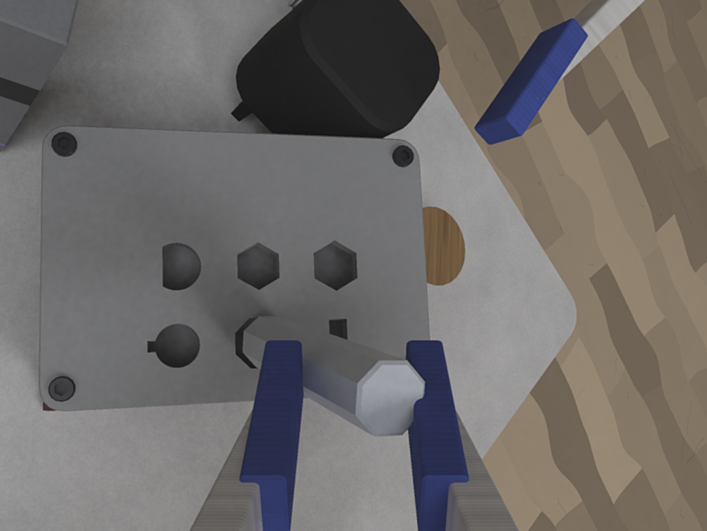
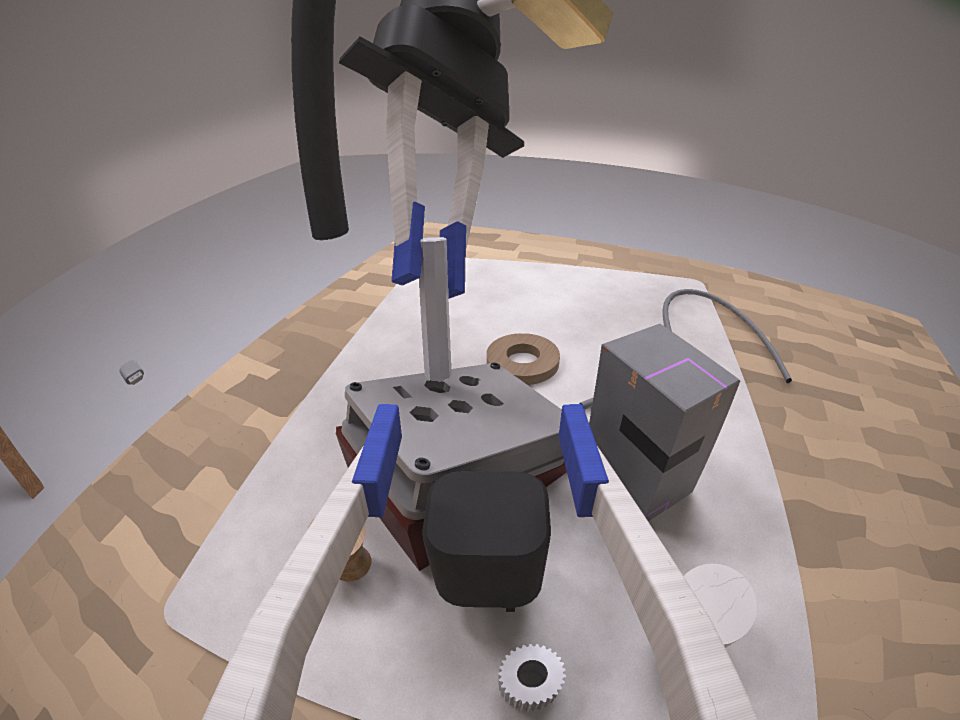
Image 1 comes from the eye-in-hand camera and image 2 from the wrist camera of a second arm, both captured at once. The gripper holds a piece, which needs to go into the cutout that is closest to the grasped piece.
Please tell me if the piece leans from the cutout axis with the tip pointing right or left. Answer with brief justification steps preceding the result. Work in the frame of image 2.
Tip at [438, 376]
50 mm back along its center line: [433, 280]
If it were straight, that would be at [458, 283]
The difference has a component of 25.0 px left
At about 2.1 px/mm, that's 25.0 / 2.1 = 11.9 mm
Its back end leans asin(11.9 / 50) = 14° that way, so its tip points right
So: Right
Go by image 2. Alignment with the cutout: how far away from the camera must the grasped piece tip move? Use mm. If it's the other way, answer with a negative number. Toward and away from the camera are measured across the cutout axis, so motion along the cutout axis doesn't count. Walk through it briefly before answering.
Tip at [438, 376], cutout at [437, 386]
Gap along the axis ≈ 5.9 mm
Pushed straight in, it lands at [436, 386]
Its miss has a component of 0.5 px towards the camera
Scale that way ≈ 0.91 px/mm
Offset = 0.5 / 0.91 = 0.5 mm
So: 0.5
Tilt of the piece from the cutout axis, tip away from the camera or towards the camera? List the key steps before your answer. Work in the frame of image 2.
If it were straight, the piece would be seen about 63° from end-on
It's seen about 67° from end-on
Its back end leans 67 - 63 = 4° away from the camera, so its tip points towards the camera
So: Towards
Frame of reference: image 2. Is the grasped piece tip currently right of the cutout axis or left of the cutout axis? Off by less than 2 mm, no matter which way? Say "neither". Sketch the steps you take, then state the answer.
Tip at [438, 376], cutout at [437, 386]
Gap along the axis ≈ 5.9 mm
Pushed straight in, it lands at [436, 386]
Its miss has a component of 1.1 px left
Scale that way ≈ 1.92 px/mm
Offset = 1.1 / 1.92 = 0.6 mm
So: neither
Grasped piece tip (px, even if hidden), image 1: [266, 341]
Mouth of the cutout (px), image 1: [260, 342]
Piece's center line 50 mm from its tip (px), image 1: [345, 377]
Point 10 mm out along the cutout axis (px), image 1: [266, 341]
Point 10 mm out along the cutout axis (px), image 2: [441, 369]
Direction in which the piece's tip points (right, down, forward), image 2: [0.02, 0.93, 0.37]
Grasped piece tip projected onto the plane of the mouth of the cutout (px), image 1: [263, 342]
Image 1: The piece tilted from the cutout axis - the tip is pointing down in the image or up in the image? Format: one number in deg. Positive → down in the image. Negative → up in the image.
-10
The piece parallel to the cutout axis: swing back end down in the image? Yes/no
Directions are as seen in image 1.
No
